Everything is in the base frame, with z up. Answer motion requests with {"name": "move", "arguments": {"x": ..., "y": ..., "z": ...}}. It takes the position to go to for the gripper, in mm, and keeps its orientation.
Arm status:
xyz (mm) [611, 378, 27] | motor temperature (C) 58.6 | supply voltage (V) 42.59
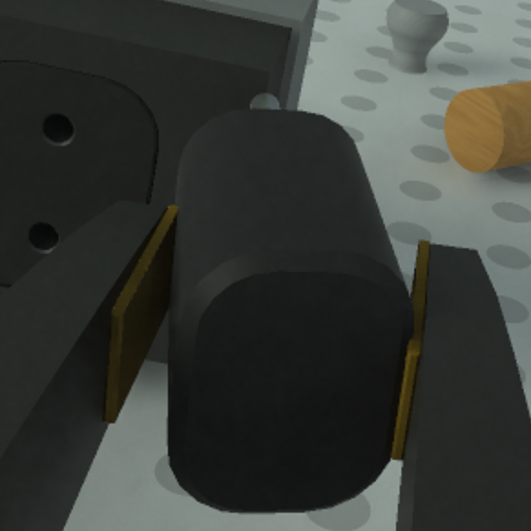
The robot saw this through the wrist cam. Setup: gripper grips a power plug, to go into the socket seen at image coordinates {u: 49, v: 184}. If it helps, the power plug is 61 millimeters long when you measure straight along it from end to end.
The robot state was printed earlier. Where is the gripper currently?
[611, 378, 27]
